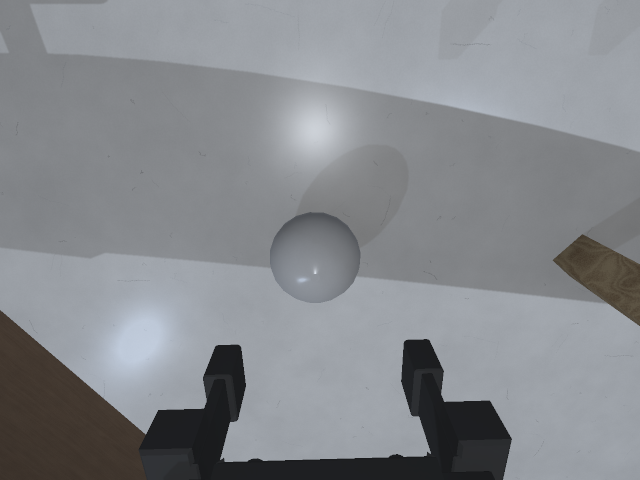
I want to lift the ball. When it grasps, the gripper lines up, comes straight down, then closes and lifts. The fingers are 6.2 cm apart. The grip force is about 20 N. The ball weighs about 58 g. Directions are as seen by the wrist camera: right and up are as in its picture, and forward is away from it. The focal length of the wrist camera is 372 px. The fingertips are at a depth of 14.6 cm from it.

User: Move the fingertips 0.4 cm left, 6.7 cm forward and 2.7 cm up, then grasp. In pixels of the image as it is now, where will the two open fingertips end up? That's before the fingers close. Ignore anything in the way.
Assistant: [260, 279] and [368, 276]

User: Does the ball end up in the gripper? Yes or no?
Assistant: No
